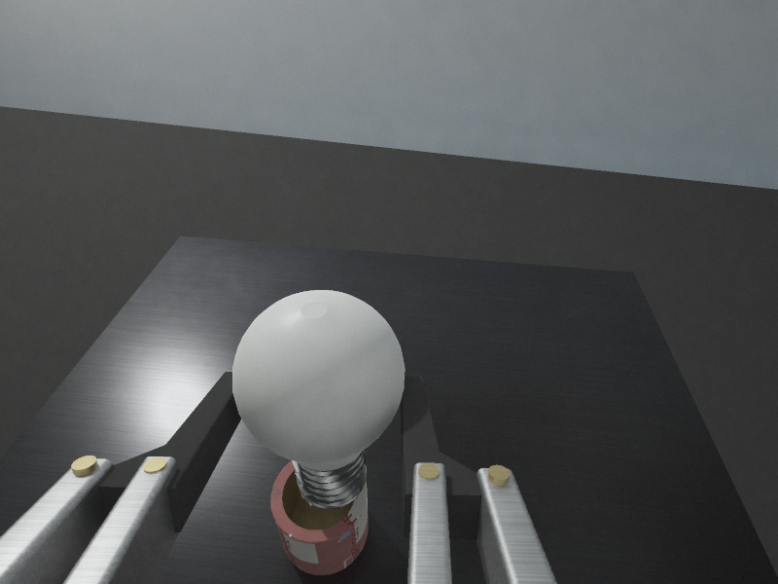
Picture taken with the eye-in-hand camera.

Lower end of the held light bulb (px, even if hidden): (332, 477)
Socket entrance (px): (319, 492)
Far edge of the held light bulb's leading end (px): (327, 450)
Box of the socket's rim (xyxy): [282, 458, 355, 530]
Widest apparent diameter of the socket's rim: 77 px
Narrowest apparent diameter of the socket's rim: 68 px
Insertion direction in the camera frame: [-0.02, 0.75, 0.66]
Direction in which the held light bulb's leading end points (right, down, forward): [-0.02, 0.79, 0.61]
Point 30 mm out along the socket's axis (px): (311, 449)
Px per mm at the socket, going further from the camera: 2.6
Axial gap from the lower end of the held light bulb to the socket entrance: 4.6 mm
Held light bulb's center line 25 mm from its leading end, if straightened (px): (327, 441)
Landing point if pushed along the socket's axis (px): (332, 483)

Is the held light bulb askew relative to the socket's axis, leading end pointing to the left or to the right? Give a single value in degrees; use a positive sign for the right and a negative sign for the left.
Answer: -1

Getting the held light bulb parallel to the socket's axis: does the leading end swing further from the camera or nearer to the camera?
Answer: Further

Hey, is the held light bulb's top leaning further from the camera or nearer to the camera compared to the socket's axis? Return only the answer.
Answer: Further

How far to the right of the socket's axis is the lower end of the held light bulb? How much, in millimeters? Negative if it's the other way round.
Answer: +5.4

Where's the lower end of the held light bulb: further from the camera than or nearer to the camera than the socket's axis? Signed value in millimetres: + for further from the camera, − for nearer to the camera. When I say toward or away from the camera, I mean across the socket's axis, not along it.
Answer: +1.9

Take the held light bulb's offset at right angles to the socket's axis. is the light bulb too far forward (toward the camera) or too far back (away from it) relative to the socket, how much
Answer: too far back, 1.9 mm
